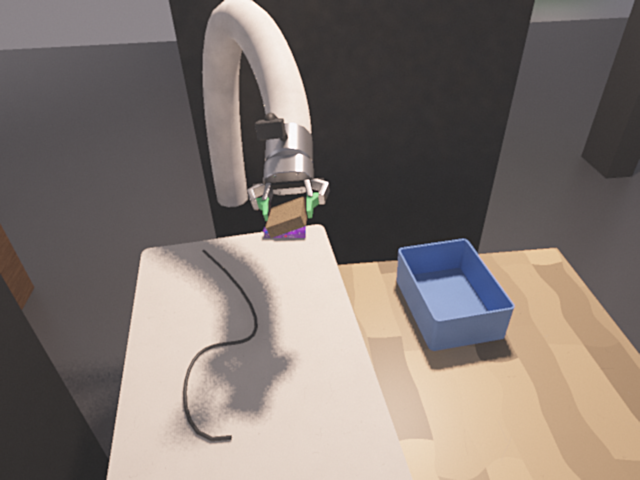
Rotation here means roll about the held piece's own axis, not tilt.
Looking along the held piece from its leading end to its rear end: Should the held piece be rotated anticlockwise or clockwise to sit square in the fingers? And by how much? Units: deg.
clockwise, 15°

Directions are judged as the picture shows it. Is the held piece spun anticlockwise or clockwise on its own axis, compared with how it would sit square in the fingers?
anticlockwise

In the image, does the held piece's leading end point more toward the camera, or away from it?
toward
